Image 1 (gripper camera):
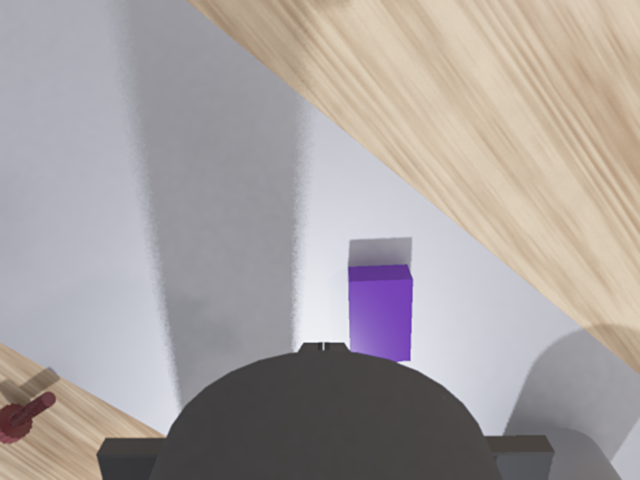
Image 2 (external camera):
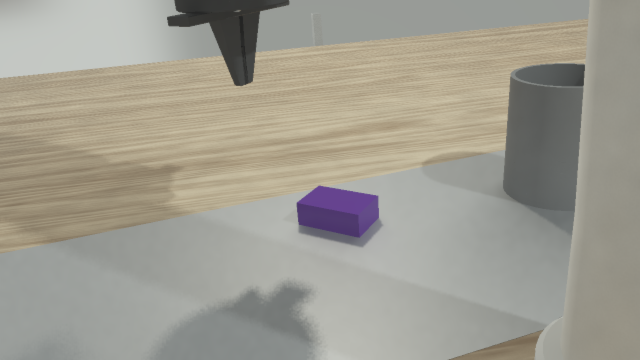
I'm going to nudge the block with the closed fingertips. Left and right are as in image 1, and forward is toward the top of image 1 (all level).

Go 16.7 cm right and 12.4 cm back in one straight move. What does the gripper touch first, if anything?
Nothing
